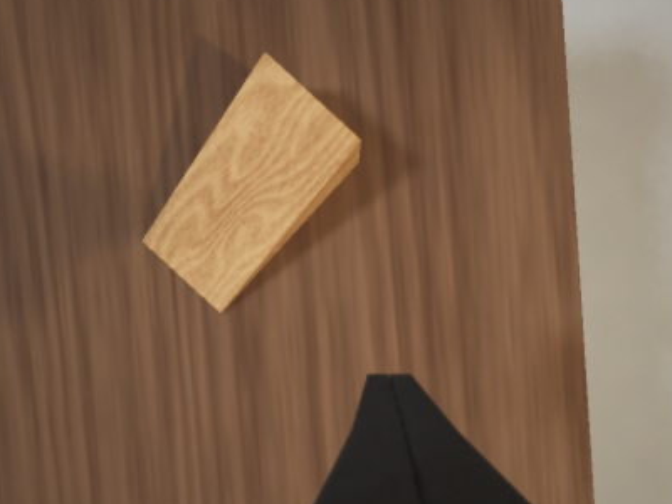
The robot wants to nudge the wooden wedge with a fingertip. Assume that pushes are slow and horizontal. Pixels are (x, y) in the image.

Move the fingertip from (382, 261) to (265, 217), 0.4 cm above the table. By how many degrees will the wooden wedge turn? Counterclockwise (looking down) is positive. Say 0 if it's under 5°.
-24
